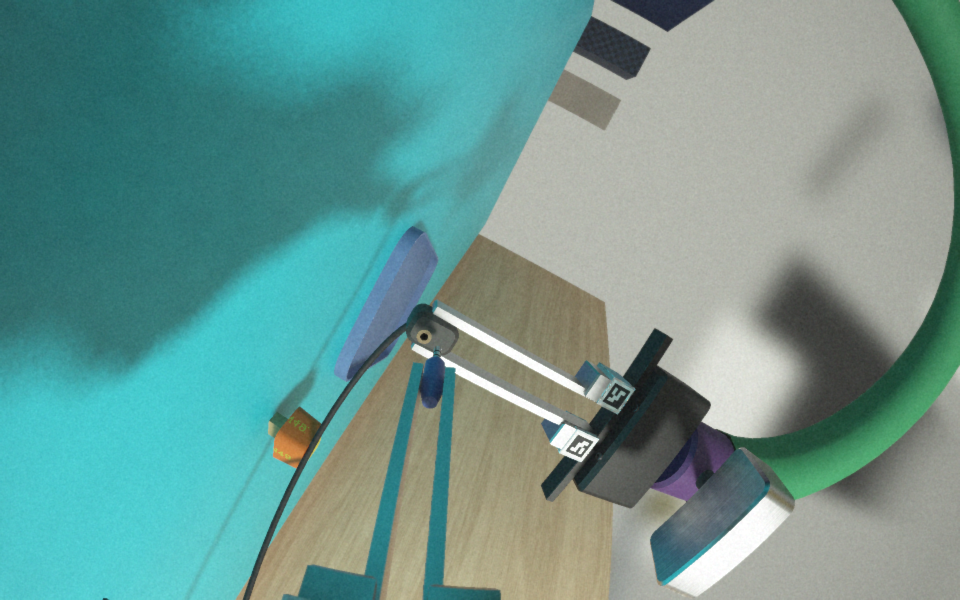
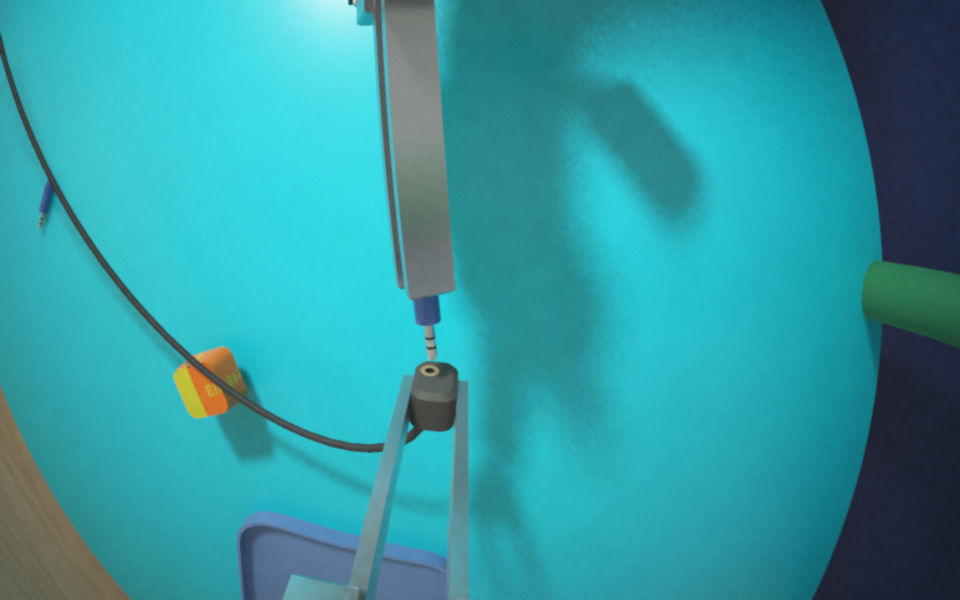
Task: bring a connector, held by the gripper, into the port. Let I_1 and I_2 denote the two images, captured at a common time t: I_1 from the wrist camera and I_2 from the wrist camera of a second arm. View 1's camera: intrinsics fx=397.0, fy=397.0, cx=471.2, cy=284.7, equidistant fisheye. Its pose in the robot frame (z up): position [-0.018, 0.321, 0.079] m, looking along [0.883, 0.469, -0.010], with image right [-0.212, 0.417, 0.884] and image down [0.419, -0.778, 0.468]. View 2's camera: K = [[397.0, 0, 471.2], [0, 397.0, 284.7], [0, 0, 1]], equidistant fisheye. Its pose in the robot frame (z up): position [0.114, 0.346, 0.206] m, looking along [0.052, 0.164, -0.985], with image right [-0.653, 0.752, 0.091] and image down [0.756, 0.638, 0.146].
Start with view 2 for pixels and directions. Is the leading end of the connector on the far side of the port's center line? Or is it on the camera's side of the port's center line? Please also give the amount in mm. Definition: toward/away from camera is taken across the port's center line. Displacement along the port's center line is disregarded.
Camera's side, 6.1 mm

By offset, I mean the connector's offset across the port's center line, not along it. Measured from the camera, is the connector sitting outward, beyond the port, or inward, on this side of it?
Inward

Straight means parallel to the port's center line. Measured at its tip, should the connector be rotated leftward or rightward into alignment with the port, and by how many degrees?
Leftward, 10°

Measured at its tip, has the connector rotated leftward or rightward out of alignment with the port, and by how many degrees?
Rightward, 10°

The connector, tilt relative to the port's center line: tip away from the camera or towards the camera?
Towards

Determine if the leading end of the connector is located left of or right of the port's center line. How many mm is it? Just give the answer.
Right, 0.7 mm

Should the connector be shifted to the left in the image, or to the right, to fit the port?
It should be shifted to the left.
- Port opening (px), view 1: (424, 336)
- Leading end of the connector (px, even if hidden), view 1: (437, 348)
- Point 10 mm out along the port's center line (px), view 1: (424, 344)
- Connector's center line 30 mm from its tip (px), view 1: (432, 387)
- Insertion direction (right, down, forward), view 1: [-0.14, -0.22, 0.97]
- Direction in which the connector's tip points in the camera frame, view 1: [0.00, -0.34, 0.94]
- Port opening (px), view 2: (429, 370)
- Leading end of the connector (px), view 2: (432, 358)
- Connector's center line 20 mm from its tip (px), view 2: (426, 303)
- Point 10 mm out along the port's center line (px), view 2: (431, 347)
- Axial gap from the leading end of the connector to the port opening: 9.4 mm
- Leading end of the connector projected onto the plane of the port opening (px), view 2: (431, 380)
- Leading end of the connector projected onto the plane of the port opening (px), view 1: (436, 341)

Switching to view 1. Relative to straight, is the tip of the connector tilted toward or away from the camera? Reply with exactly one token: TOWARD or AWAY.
TOWARD
